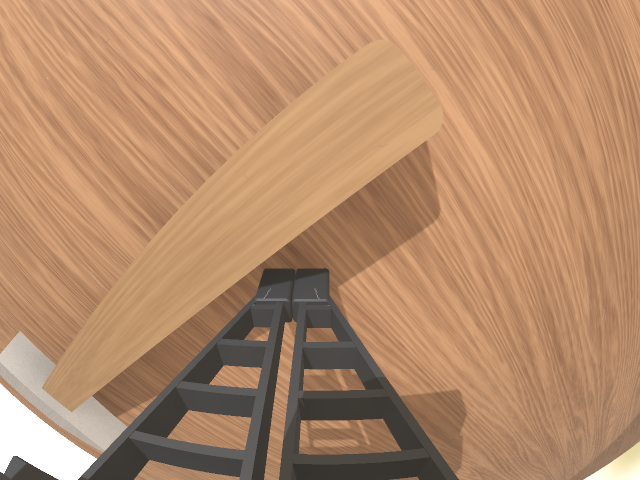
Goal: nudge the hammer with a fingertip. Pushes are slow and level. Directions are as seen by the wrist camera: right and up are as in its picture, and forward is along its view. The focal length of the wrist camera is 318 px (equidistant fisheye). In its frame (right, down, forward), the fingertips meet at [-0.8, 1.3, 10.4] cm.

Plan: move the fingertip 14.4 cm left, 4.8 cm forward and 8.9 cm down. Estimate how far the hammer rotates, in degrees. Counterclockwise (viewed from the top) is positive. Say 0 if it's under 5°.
0
